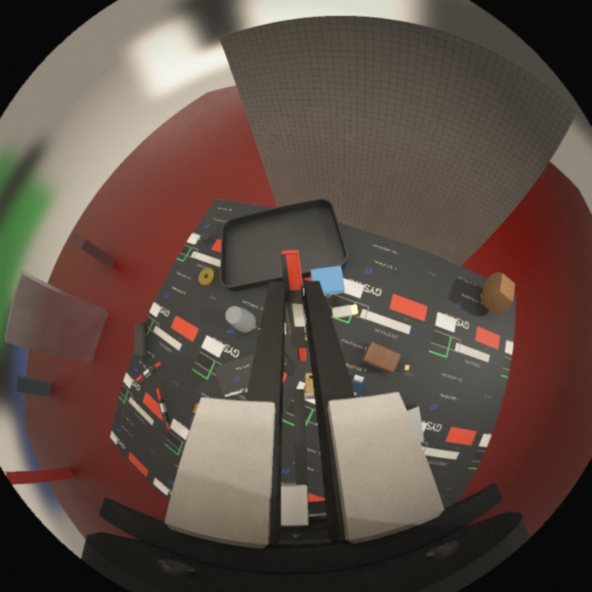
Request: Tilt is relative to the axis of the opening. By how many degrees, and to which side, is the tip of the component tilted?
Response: 5° to the right
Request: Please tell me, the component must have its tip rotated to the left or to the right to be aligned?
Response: To the left.
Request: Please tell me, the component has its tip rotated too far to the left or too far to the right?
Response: Too far to the right.
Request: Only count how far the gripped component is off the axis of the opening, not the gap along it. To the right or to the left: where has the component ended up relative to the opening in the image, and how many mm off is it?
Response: To the left, 9 mm
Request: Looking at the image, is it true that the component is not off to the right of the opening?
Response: Yes
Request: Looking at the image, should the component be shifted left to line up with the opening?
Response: No
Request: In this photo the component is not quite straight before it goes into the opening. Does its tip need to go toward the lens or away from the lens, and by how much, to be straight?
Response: Toward the lens, 8°
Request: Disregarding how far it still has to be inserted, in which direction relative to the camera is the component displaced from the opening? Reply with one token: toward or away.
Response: toward
